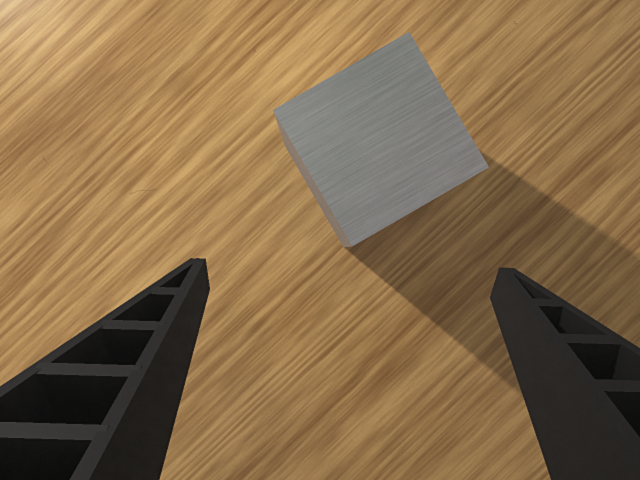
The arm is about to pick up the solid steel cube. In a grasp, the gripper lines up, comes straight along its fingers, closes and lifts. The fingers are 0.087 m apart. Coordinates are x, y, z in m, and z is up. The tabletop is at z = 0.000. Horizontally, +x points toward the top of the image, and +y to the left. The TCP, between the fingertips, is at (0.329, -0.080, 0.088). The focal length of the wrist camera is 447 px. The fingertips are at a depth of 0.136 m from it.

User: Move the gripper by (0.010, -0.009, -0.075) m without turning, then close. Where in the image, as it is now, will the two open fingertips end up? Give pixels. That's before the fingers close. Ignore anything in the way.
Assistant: (267, 244) and (452, 249)

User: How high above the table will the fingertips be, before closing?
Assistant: 0.013 m

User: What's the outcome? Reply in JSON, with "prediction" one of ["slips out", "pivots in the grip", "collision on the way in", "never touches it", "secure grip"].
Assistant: {"prediction": "slips out"}
